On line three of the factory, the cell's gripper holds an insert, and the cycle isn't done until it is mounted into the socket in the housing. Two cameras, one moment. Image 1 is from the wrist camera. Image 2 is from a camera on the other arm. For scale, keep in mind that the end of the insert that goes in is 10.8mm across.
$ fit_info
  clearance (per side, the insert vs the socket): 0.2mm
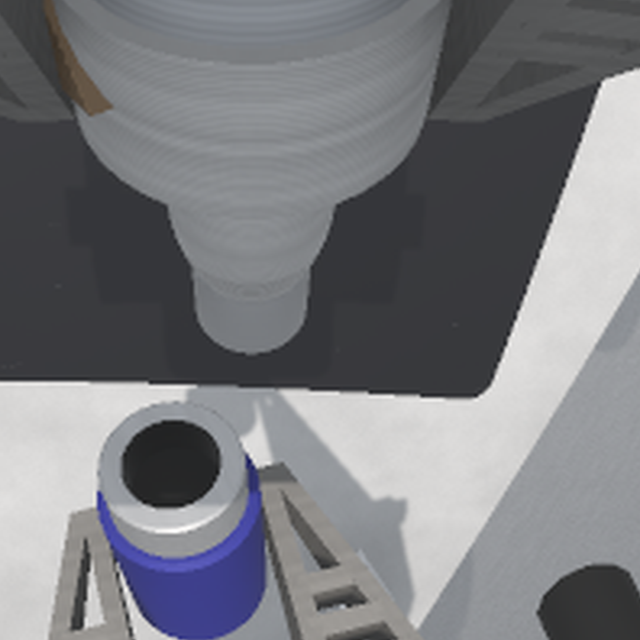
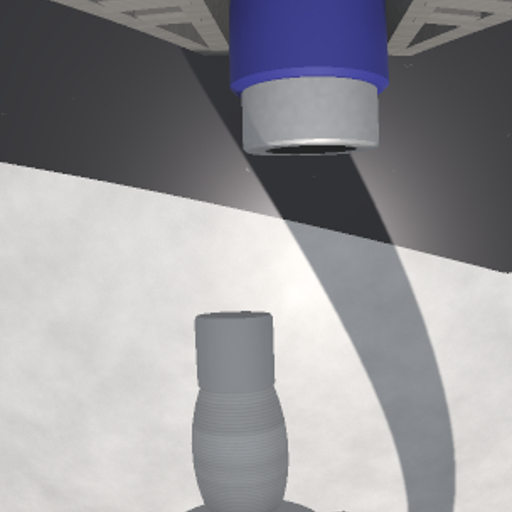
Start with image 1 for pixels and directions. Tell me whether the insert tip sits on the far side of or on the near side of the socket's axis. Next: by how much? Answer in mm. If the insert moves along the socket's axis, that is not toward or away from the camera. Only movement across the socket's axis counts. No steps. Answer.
4.4 mm to the far side

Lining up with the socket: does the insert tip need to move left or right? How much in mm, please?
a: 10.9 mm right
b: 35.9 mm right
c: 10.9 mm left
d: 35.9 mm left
c

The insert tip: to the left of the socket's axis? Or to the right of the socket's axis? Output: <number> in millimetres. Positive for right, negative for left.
10.9

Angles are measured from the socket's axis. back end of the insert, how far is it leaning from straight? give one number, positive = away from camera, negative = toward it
-6°

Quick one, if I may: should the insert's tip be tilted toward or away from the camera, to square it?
Toward

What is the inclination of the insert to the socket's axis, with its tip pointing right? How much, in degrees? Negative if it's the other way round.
-1

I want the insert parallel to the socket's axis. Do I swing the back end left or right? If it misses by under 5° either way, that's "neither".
neither

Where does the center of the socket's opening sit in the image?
(170, 463)

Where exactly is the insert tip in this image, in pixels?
(251, 307)

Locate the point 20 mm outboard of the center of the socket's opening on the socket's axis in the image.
(147, 368)

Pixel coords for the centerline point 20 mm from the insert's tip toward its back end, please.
(251, 185)

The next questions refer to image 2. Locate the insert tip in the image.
(233, 314)

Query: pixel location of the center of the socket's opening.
(311, 149)

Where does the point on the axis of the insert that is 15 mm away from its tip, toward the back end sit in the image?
(238, 420)

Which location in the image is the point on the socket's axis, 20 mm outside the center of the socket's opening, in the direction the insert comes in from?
(316, 306)

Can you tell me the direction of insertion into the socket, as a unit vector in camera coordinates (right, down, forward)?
[-0.03, -0.98, -0.18]

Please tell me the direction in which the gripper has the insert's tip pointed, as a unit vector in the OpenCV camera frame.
[-0.02, -1.00, -0.06]

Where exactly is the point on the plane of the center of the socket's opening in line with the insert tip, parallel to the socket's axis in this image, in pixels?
(226, 155)

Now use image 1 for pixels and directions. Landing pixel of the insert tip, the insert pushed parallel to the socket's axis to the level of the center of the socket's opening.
(259, 416)
